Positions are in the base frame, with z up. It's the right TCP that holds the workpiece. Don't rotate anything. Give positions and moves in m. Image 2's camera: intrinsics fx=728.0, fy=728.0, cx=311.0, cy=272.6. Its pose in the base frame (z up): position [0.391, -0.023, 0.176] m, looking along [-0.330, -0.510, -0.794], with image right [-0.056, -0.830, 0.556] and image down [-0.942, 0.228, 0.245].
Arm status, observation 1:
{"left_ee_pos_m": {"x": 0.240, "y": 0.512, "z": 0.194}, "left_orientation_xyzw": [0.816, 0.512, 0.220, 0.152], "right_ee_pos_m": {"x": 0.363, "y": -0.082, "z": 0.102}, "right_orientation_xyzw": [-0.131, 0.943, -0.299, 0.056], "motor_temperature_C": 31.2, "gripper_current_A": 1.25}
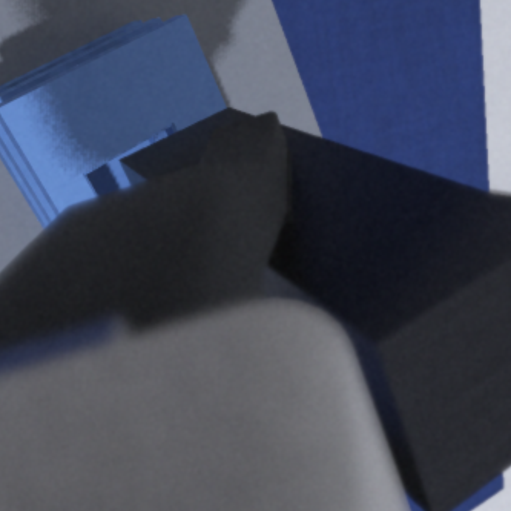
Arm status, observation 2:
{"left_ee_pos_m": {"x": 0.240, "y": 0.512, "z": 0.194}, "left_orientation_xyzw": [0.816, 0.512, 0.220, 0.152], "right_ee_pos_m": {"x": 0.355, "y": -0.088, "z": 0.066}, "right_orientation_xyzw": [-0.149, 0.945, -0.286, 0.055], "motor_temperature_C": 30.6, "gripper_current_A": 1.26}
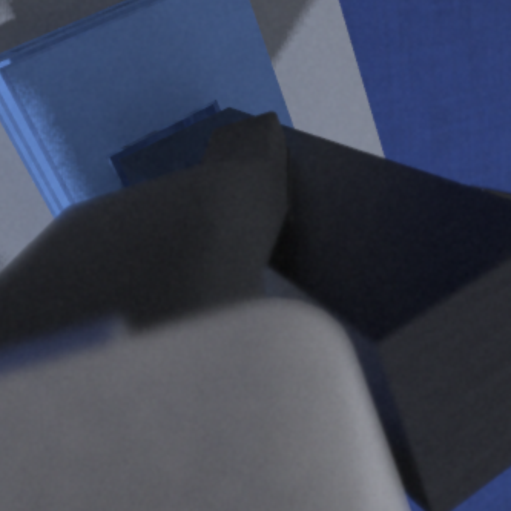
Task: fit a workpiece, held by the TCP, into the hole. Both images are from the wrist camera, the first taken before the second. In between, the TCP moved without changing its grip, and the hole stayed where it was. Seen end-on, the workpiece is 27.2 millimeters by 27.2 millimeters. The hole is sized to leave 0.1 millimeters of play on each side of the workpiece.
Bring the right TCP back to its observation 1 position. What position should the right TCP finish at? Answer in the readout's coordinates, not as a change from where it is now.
{"x": 0.363, "y": -0.082, "z": 0.102}

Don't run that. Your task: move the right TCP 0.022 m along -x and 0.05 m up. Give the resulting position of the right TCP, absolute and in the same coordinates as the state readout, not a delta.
{"x": 0.333, "y": -0.088, "z": 0.116}
